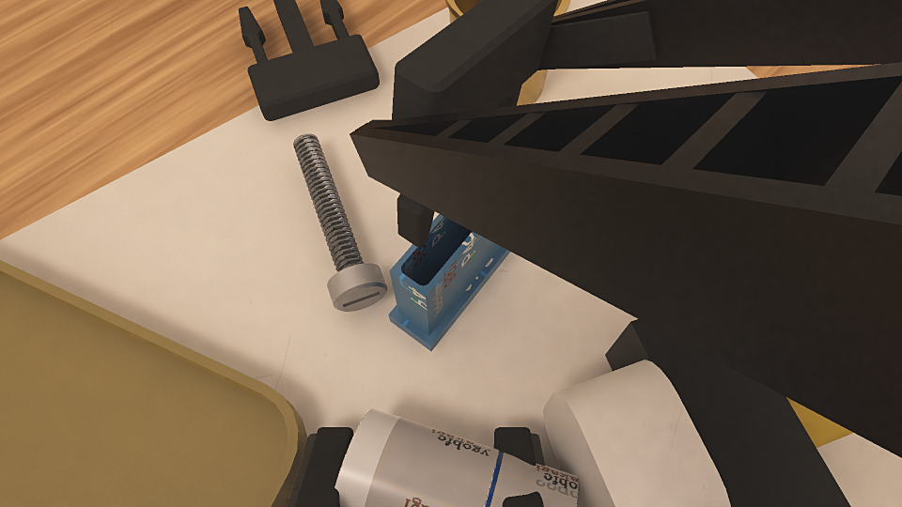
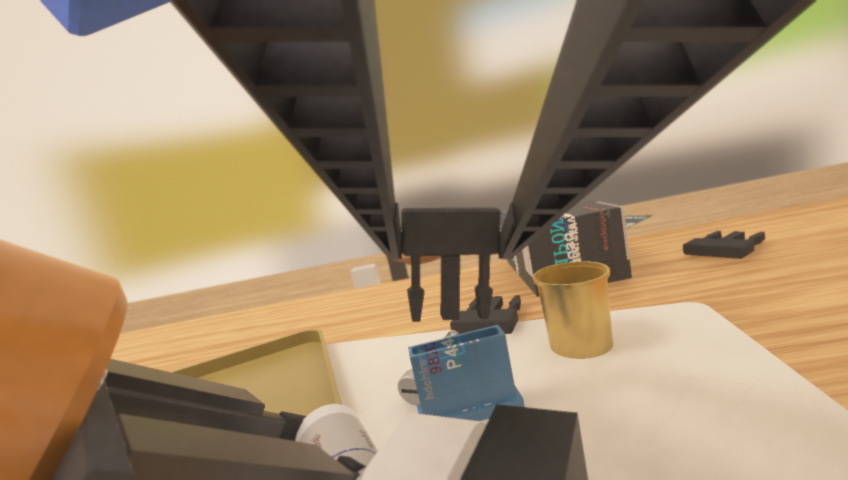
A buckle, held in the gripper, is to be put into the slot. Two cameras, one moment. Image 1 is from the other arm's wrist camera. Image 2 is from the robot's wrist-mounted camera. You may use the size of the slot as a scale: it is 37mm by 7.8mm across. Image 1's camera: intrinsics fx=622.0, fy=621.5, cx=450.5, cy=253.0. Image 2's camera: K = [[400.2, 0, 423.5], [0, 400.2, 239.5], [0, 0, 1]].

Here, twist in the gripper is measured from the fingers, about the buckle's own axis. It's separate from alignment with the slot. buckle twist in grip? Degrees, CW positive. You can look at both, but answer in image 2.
-6.5°
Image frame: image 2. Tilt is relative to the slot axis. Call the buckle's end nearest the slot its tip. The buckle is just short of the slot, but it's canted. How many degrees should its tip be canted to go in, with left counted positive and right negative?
-11.9°
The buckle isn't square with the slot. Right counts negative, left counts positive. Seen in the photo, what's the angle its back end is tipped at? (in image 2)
-11.9°
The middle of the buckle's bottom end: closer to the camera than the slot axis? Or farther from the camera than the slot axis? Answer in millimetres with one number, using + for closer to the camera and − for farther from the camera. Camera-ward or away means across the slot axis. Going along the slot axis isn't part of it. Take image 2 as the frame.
-2.2
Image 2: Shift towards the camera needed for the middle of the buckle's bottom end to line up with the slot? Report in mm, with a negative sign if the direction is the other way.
2.2
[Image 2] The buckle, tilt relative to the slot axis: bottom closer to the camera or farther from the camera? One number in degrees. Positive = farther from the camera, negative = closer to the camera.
-1.2
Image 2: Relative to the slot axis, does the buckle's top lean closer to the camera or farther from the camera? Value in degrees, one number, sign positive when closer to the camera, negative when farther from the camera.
-1.2
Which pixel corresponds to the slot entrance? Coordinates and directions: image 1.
(459, 222)
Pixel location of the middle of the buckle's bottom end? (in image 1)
(451, 198)
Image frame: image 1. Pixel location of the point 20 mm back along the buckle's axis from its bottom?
(463, 133)
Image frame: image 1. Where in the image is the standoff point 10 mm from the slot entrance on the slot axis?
(459, 200)
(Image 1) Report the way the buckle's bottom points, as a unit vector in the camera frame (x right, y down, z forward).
[-0.12, 0.57, 0.81]
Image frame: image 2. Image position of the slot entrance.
(455, 340)
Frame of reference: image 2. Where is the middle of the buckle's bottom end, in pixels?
(449, 318)
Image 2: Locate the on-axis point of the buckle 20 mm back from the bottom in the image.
(450, 271)
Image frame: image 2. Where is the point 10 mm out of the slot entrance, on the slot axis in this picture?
(450, 318)
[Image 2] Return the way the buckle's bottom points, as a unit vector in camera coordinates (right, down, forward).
[0.00, 0.99, 0.15]
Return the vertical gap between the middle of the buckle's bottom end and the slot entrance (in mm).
9.3
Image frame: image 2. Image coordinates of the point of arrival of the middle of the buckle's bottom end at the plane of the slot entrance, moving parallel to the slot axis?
(454, 338)
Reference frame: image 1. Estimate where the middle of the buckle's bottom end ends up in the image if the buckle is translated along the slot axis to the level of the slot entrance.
(451, 218)
